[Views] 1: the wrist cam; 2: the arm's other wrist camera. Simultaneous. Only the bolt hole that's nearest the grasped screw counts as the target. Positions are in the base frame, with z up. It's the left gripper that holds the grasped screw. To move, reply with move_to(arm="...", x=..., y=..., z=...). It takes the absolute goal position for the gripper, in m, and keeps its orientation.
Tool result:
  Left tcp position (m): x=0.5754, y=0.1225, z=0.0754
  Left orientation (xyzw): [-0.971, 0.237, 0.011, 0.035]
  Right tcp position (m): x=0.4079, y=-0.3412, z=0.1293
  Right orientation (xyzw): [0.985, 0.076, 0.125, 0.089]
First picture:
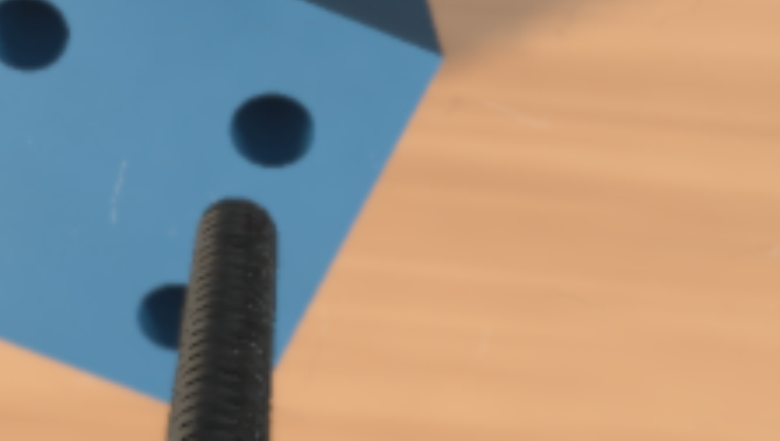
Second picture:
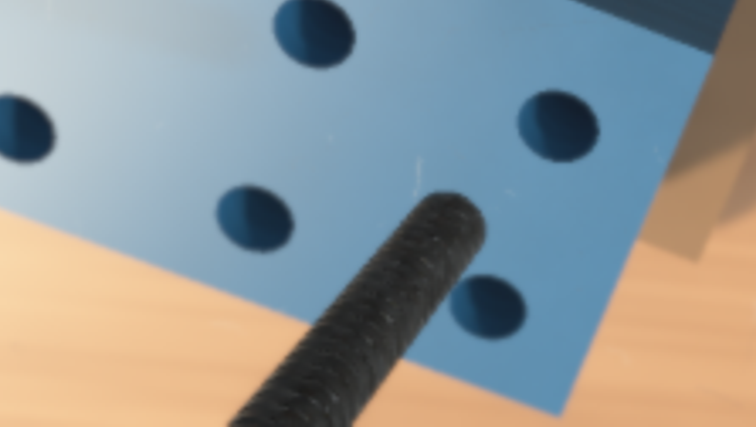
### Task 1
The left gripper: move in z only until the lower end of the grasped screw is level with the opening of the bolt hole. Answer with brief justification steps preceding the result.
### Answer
Now at x=0.5754, y=0.1225, z=0.0754
Move by x=0.0000, y=0.0000, z=-0.0135
x: 0.5754 + 0.0000 = 0.5754
y: 0.1225 + 0.0000 = 0.1225
z: 0.0754 - 0.0135 = 0.0619
Final answer: move_to(arm="left", x=0.5754, y=0.1225, z=0.0619)
